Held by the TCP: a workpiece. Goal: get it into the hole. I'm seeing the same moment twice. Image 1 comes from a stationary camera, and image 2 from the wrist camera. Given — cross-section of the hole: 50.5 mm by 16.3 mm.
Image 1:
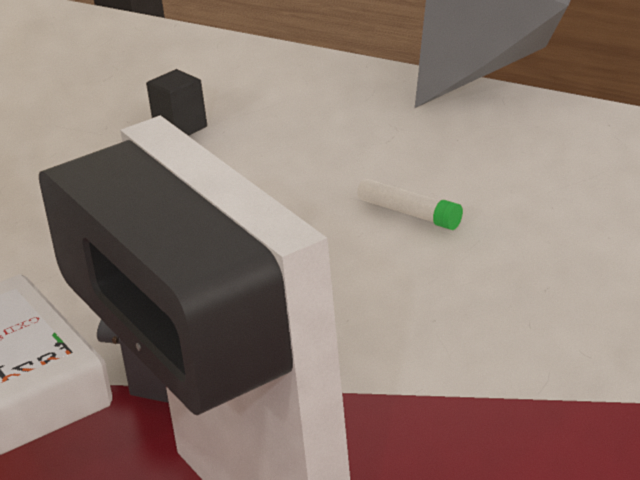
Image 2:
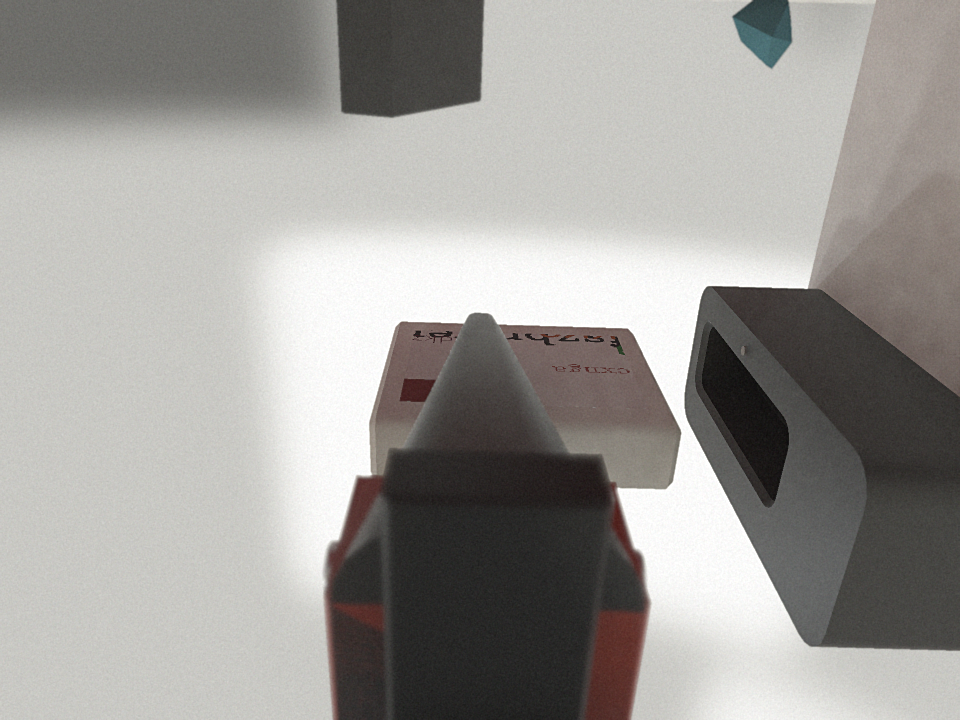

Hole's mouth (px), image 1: (131, 307)
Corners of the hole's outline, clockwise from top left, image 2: (706, 322), (788, 431), (769, 507), (695, 383)
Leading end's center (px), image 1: (67, 335)
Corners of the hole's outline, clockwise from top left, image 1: (83, 238), (175, 326), (184, 381), (93, 290)
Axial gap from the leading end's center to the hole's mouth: 17.7 mm
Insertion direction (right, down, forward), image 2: [1.00, 0.03, 0.01]
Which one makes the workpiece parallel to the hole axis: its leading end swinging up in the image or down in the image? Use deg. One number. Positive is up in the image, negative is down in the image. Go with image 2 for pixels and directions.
0.0
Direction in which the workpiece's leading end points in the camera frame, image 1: [0.83, -0.35, 0.43]
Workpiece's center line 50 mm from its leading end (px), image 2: (415, 392)
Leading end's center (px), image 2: (650, 399)
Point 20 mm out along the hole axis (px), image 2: (639, 400)
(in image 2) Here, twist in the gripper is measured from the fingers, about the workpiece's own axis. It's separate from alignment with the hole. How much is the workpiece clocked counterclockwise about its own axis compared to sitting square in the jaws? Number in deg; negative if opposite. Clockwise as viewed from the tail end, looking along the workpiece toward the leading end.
0.0
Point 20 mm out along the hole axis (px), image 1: (58, 337)
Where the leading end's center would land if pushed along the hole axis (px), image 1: (132, 308)
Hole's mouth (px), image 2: (733, 403)
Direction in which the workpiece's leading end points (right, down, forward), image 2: [1.00, 0.03, 0.01]
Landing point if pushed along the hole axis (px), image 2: (733, 402)
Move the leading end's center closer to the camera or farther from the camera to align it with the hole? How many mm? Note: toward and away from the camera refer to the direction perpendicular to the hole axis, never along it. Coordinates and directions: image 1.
Farther, 0.1 mm
